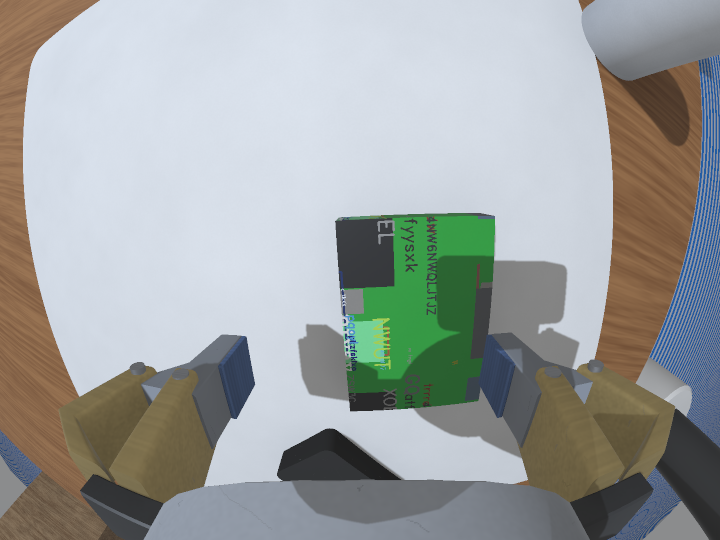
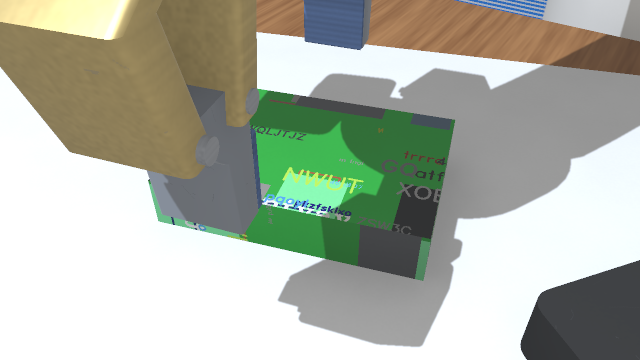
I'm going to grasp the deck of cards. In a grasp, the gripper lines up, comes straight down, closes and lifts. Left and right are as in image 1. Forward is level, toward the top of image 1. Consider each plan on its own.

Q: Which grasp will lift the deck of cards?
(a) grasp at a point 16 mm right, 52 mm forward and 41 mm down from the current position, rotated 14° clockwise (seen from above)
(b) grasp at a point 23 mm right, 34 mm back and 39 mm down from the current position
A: (b)

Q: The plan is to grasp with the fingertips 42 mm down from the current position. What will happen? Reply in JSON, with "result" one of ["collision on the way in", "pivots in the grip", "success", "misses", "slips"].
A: {"result": "collision on the way in"}

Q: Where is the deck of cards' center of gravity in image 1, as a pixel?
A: (415, 317)

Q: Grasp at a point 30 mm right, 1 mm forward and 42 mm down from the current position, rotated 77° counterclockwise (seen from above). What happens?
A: A finger hits the deck of cards on the way in.

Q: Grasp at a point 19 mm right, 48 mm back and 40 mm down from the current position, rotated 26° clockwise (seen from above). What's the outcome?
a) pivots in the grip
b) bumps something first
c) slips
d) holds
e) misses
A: c

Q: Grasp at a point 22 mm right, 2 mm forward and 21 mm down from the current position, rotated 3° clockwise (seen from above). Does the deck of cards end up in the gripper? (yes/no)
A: no
